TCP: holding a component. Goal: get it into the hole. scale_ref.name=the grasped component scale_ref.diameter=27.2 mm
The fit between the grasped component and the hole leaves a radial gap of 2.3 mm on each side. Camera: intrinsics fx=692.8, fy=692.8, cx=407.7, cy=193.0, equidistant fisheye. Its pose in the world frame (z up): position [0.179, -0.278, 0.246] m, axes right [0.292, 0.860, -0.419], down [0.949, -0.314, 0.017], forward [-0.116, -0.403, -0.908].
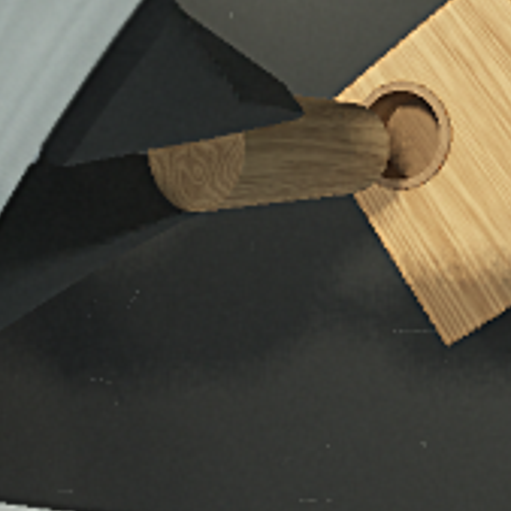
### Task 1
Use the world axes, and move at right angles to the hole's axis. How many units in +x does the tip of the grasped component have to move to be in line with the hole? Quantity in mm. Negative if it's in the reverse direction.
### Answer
-7
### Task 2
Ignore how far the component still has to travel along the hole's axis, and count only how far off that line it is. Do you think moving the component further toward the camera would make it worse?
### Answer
Yes
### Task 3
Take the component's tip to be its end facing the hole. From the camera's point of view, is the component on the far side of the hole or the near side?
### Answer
The near side
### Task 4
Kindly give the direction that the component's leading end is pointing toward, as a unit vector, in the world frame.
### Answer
[-0.04, -0.01, -1.00]
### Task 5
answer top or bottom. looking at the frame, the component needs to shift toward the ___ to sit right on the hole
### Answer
top
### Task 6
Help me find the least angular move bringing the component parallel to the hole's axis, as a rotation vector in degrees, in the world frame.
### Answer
[1, -3, 0]
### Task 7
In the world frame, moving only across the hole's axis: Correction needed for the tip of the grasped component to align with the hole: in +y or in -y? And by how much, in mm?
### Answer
0 mm
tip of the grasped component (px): (347, 147)
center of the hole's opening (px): (398, 135)
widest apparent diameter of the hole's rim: 90 px
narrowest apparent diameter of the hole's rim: 81 px
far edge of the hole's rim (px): (359, 131)
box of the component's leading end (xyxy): [308, 102, 389, 193]
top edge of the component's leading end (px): (352, 102)
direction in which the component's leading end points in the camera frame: [0.39, -0.05, 0.92]
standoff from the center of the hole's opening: 40 mm
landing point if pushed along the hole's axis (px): (405, 152)
